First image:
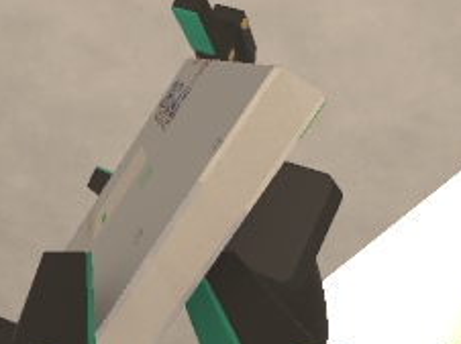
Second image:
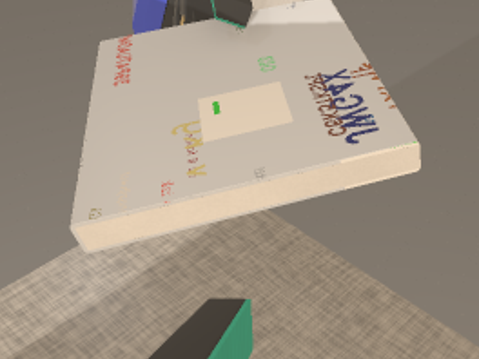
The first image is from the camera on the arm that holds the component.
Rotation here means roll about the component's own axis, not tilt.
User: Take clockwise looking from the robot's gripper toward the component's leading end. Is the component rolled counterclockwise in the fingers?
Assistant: no

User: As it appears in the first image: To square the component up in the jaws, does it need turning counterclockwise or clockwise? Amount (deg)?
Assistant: counterclockwise, 31 degrees
